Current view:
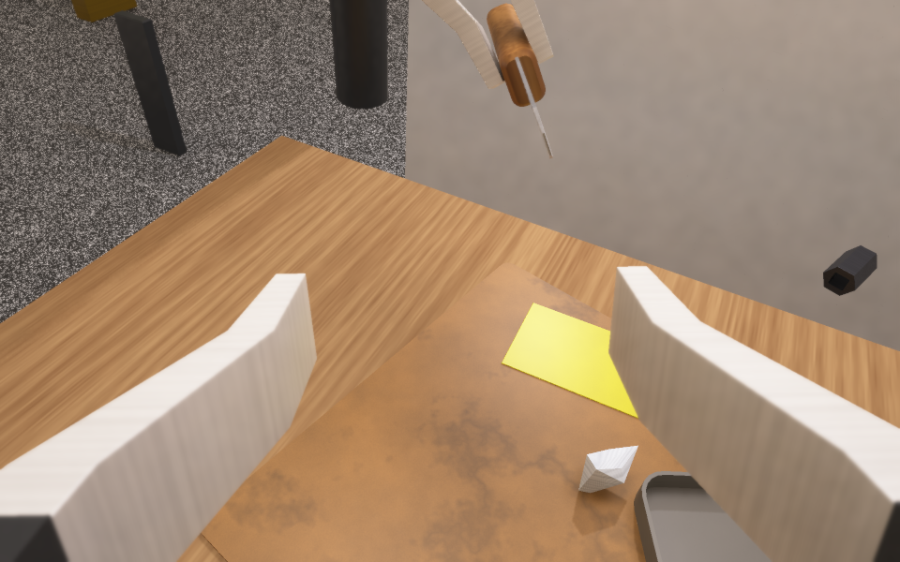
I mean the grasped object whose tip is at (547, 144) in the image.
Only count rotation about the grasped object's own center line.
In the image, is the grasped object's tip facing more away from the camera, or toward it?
toward
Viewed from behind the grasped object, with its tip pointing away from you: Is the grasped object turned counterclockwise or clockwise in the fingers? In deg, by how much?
counterclockwise, 7 deg
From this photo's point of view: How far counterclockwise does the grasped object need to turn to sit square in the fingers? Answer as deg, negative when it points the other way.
+7
